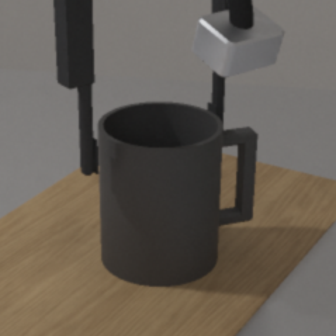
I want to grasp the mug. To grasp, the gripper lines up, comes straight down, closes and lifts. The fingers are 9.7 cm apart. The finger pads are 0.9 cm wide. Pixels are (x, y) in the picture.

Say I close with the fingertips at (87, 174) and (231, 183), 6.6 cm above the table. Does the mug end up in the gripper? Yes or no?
Yes
